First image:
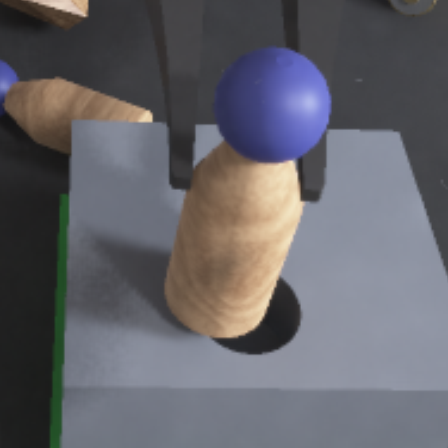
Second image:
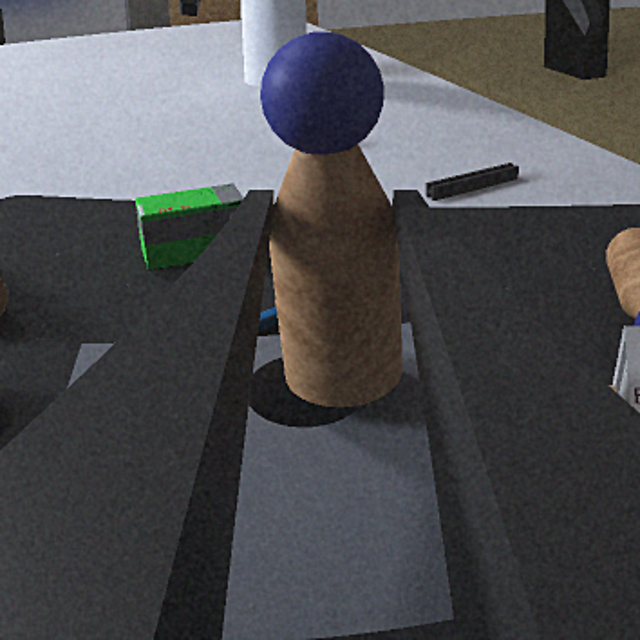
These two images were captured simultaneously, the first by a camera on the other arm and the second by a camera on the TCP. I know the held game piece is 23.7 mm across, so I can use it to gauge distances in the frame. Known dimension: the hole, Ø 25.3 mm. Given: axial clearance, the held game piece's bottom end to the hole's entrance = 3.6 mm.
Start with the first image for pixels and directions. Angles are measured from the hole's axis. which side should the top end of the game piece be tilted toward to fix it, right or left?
left
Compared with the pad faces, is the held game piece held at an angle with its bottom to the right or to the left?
left
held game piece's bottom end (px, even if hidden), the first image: [215, 294]
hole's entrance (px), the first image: [246, 306]
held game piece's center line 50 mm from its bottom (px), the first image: [262, 137]
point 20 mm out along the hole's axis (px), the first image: [261, 252]
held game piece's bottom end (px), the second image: [344, 372]
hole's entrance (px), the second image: [306, 388]
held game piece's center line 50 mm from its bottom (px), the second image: [325, 139]
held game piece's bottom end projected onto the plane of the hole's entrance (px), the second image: [344, 386]
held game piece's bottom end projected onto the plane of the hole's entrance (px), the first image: [213, 303]
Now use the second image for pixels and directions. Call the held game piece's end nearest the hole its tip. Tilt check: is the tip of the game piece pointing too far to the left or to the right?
right
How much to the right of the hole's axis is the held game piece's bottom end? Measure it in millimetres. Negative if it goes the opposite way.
7.8
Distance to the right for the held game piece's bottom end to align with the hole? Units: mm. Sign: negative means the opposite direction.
-7.8
